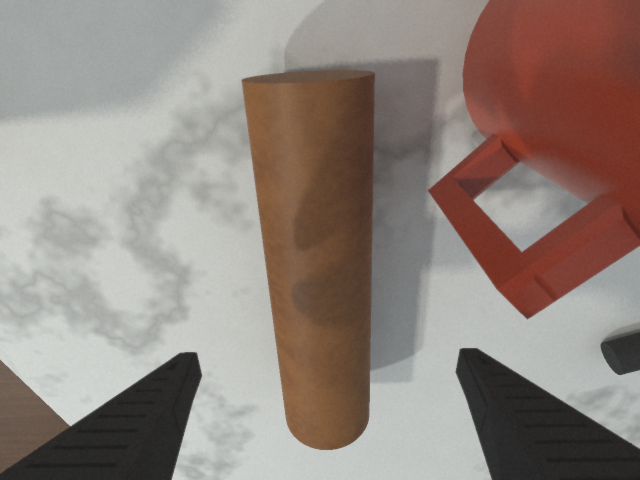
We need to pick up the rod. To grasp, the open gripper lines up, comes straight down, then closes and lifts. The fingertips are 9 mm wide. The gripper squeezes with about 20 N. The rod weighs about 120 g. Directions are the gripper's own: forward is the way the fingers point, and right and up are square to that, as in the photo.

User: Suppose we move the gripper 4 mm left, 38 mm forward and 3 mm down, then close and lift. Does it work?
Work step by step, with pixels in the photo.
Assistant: Open fingertips: (218, 294) and (412, 291)
Their height above the table: 33 mm
Way in: clear.
The fingers overlap it by 8 mm from their tips.
They meet a corner or a slope.
That's too steep for friction to hold.
Answer: No.
